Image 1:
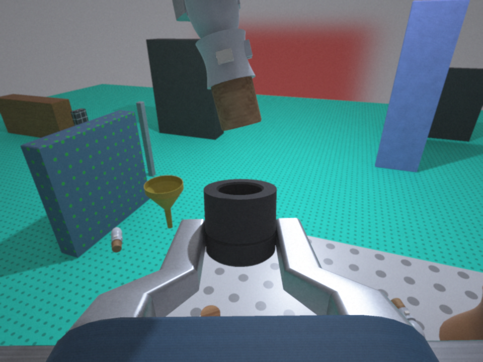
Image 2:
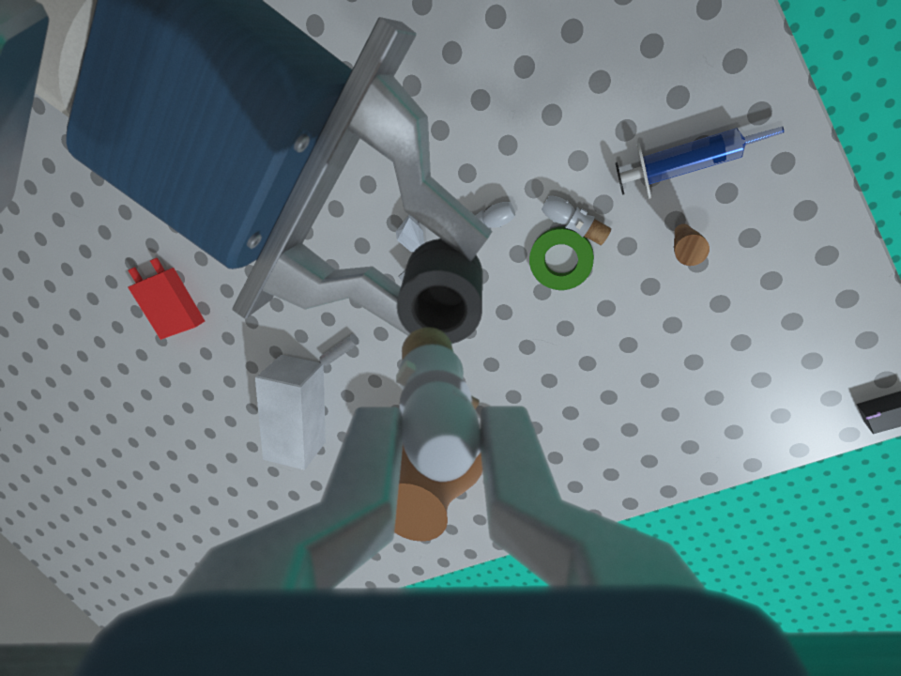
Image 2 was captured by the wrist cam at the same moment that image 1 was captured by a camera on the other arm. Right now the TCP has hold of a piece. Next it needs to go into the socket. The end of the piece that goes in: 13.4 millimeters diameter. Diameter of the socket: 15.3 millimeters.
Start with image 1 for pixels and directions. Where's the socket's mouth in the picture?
(240, 187)
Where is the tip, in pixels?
(242, 126)
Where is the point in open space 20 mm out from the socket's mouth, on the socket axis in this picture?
(239, 130)
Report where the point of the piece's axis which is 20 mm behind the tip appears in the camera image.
(226, 62)
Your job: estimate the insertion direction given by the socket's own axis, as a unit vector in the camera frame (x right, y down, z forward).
[0.01, 0.97, 0.26]
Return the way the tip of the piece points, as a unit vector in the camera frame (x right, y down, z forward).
[0.24, 0.95, 0.21]
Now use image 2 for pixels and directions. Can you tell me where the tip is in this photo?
(426, 350)
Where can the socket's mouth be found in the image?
(439, 309)
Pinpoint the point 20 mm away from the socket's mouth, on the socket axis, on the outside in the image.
(434, 348)
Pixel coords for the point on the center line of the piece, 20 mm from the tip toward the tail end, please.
(433, 386)
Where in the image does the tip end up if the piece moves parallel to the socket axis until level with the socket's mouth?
(433, 308)
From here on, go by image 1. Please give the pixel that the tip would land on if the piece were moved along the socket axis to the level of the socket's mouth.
(242, 189)
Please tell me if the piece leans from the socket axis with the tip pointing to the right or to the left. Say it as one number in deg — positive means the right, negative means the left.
14
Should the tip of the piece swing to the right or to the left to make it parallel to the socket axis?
left
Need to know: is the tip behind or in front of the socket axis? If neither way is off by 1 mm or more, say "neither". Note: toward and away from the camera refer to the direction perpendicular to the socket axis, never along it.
in front
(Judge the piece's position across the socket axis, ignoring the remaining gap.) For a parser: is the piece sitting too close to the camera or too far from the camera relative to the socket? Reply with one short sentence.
It is too close to the camera.
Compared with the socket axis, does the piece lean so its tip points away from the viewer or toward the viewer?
toward
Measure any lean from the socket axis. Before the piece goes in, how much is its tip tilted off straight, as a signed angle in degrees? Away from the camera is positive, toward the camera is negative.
-2°
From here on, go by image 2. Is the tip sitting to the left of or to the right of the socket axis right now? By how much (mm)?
1.8 mm left
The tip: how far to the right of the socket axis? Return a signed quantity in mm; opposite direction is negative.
-1.8
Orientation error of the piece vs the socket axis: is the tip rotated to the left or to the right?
left
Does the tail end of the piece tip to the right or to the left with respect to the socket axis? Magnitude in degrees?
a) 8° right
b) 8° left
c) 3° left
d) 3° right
a
